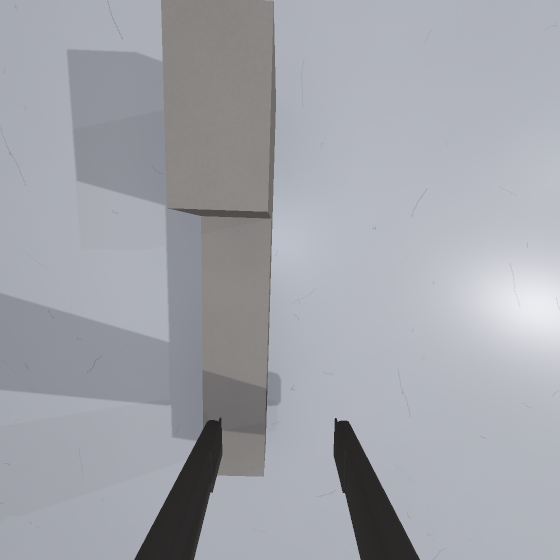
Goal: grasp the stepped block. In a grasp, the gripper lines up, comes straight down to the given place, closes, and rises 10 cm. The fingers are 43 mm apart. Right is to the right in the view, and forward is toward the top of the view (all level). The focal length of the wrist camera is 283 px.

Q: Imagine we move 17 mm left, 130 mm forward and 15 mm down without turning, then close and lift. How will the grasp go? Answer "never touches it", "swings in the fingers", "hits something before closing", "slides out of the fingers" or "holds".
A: holds

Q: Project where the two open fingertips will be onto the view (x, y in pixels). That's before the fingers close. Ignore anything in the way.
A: (170, 84) and (289, 85)

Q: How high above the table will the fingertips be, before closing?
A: 9 mm
